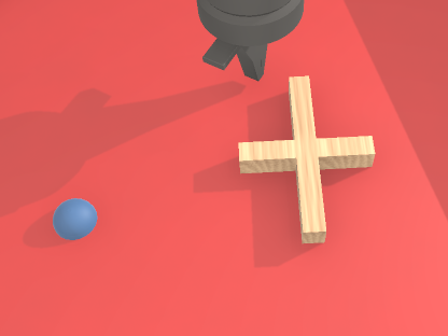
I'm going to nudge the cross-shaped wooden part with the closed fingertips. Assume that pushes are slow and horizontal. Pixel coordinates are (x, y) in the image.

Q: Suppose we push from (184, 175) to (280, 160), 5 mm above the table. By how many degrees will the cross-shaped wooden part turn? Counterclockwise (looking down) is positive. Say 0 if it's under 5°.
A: 0
